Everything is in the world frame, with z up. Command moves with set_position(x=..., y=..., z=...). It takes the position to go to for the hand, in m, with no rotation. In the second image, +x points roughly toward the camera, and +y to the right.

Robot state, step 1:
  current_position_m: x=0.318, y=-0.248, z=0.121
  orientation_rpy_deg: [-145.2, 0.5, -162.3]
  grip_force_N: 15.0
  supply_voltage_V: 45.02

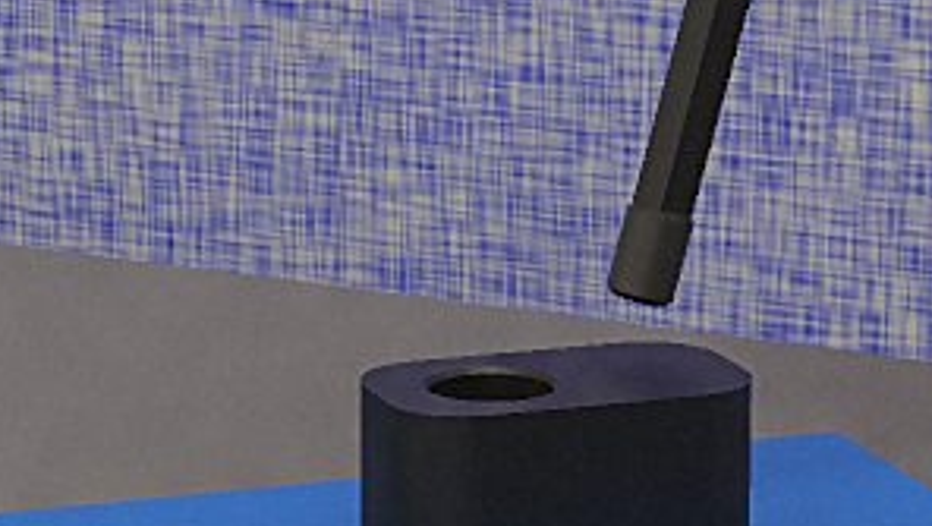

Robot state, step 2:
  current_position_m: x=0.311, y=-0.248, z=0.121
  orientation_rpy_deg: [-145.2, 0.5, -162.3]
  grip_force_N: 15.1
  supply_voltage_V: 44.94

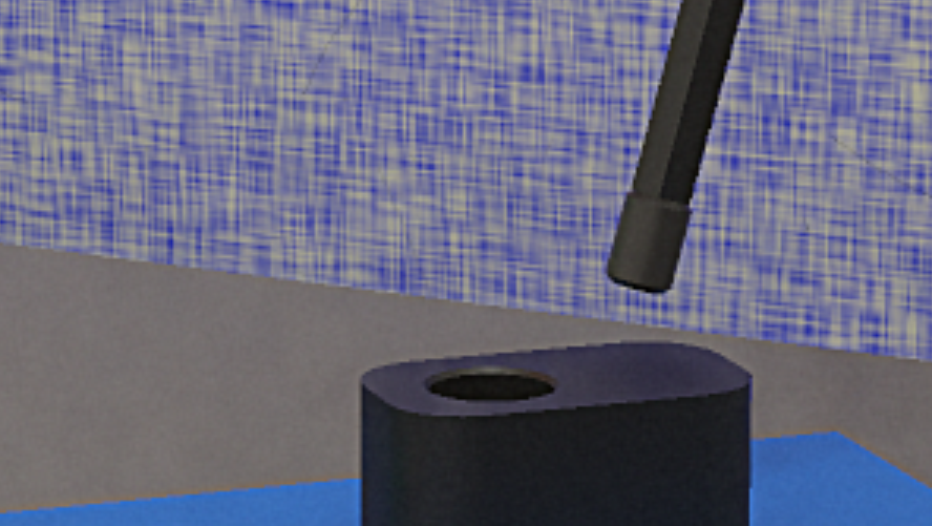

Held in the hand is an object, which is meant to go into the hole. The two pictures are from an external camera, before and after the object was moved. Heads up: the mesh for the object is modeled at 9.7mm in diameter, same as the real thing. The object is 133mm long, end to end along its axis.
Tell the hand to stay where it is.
set_position(x=0.311, y=-0.248, z=0.121)
